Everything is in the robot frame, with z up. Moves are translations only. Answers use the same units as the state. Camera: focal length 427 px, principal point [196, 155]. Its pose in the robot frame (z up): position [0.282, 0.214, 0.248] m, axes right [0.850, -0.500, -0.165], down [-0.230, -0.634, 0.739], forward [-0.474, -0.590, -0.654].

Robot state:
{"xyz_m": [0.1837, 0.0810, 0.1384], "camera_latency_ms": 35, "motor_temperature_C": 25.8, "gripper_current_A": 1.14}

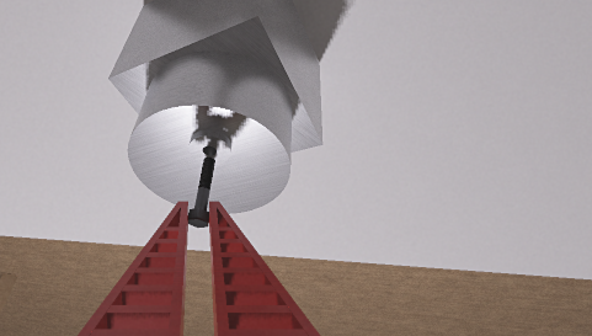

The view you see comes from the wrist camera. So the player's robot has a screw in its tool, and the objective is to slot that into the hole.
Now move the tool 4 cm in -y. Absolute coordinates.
[0.1837, 0.0410, 0.1384]
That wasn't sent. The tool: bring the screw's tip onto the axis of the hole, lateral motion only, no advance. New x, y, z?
[0.1855, 0.0850, 0.1384]
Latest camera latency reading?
35 ms
